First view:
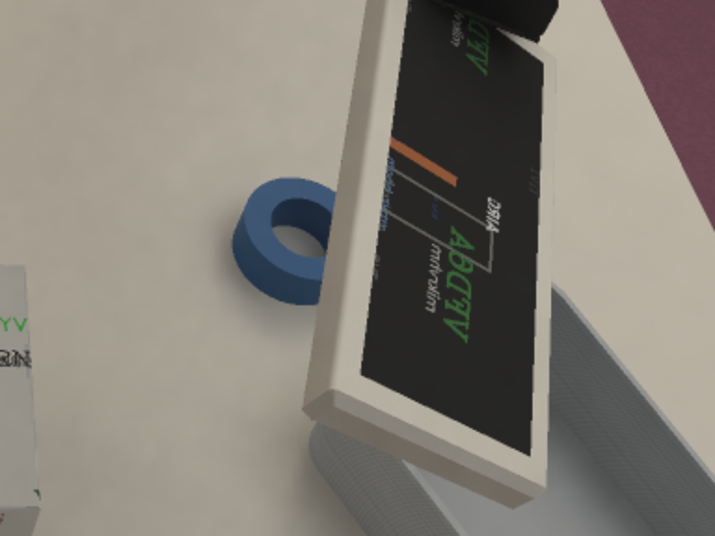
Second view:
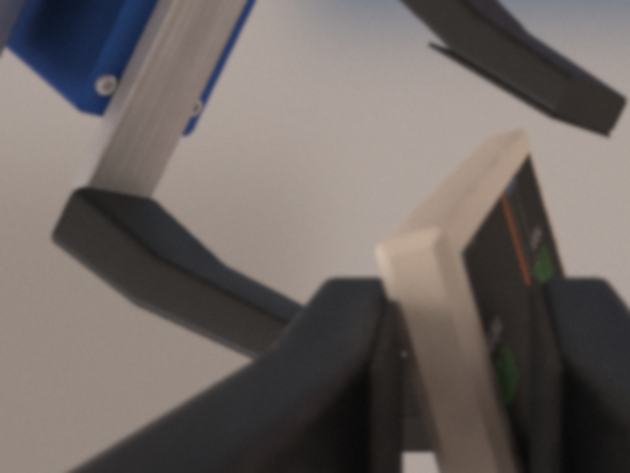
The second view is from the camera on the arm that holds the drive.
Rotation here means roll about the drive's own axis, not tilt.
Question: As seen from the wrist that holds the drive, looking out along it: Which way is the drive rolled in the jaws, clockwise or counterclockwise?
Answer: Counterclockwise

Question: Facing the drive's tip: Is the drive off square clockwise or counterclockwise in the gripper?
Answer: Clockwise
